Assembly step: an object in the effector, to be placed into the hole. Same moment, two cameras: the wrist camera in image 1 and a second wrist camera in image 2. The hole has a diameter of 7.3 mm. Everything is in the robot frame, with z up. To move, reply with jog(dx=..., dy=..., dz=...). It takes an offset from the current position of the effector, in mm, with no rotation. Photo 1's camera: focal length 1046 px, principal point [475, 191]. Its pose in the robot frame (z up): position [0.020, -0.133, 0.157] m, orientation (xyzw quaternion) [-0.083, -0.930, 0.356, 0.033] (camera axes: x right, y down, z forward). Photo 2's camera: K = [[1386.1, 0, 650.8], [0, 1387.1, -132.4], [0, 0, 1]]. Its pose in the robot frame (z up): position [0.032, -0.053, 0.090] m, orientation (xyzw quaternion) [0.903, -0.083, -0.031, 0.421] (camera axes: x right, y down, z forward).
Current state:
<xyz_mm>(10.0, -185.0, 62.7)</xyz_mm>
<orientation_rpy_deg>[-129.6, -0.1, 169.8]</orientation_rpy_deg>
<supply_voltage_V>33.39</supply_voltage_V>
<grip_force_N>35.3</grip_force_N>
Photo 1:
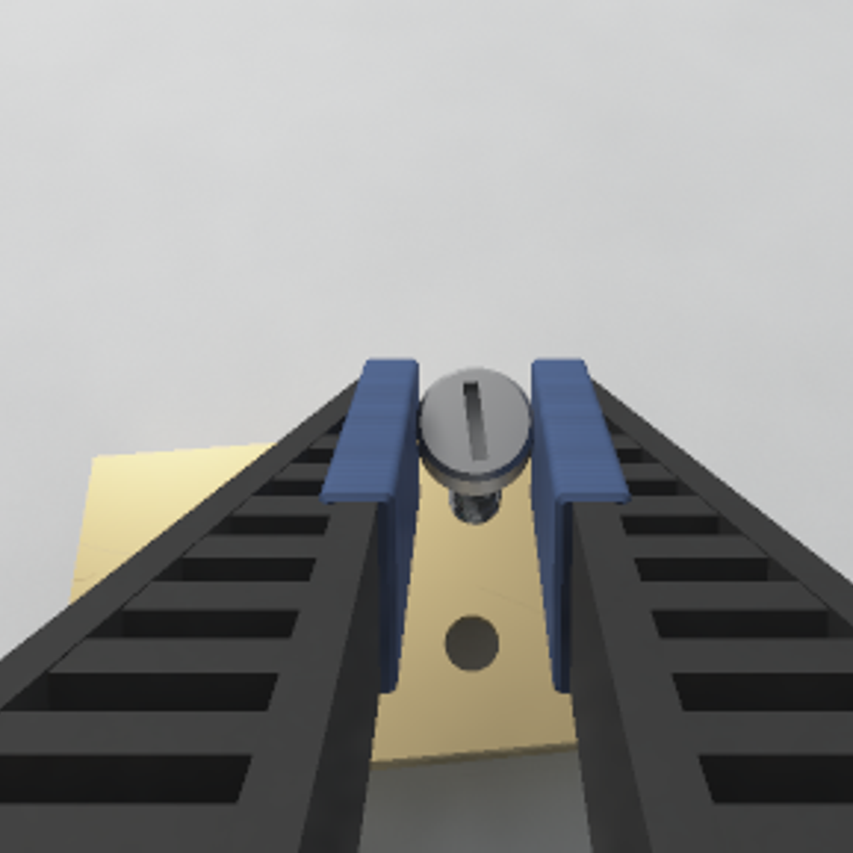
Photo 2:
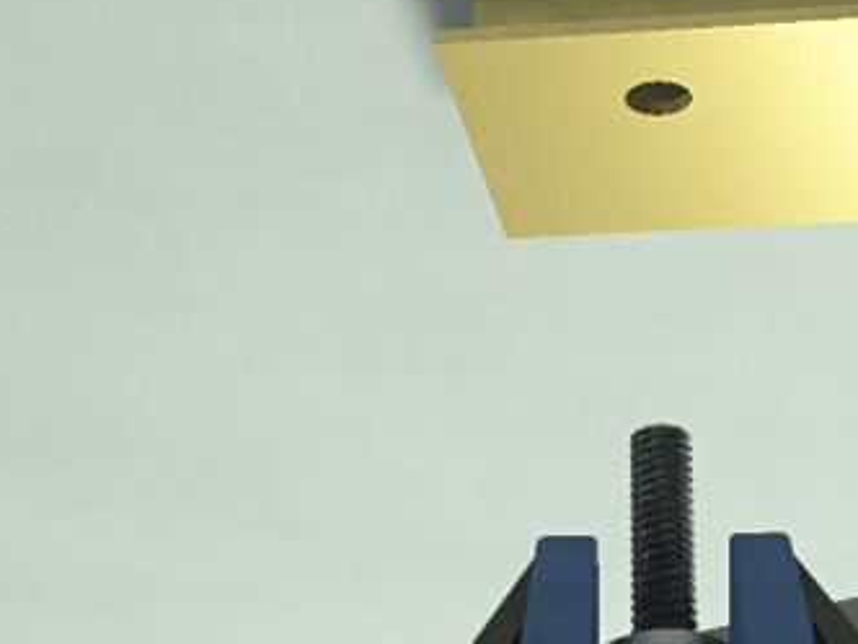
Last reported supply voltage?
33.39 V
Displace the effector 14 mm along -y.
jog(dx=0.0, dy=-14.0, dz=0.0)
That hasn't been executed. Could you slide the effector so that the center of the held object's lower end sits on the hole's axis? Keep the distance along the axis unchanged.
jog(dx=1.1, dy=4.1, dz=0.0)
